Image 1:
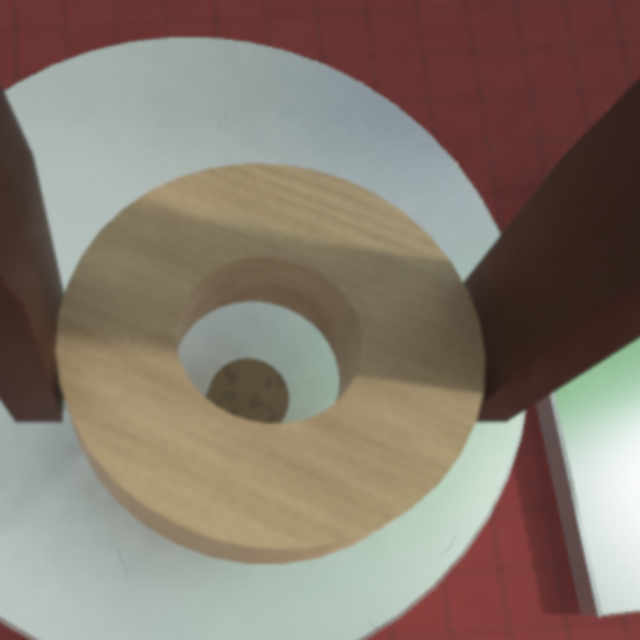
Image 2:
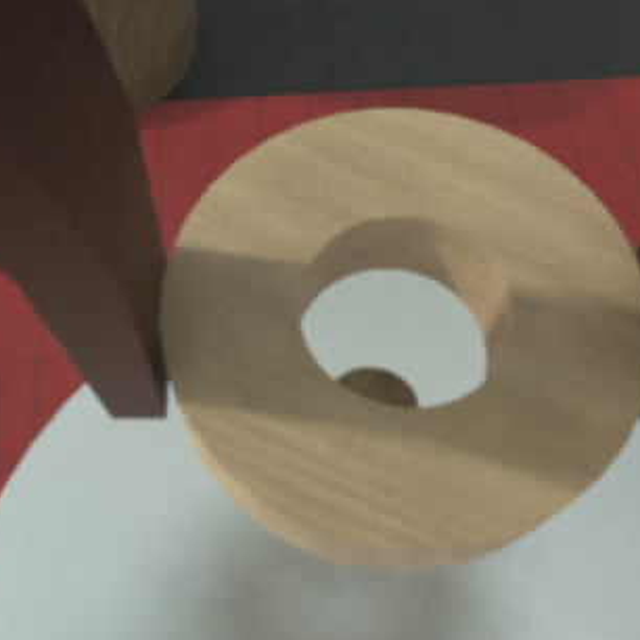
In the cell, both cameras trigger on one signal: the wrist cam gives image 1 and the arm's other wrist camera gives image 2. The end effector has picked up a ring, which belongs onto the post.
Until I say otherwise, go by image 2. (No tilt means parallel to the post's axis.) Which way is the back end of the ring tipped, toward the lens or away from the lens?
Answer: Toward the lens

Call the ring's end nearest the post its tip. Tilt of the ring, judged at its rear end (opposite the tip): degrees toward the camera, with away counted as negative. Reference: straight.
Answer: 9°

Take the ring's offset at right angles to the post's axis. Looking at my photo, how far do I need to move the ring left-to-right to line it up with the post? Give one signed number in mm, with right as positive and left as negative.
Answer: -0.9 mm

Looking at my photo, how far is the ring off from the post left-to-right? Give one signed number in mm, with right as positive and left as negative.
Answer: +0.9 mm

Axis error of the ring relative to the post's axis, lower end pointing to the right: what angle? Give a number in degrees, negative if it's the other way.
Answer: -3
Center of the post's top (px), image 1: [248, 397]
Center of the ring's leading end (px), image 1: [256, 374]
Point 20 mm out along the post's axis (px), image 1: [272, 360]
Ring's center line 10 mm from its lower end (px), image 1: [267, 340]
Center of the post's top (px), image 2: [371, 406]
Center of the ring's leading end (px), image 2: [390, 352]
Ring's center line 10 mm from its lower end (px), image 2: [404, 312]
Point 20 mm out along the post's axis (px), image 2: [390, 313]
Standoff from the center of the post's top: 12.7 mm
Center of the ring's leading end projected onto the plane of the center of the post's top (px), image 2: [378, 407]
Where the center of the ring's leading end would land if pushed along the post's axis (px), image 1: [242, 396]
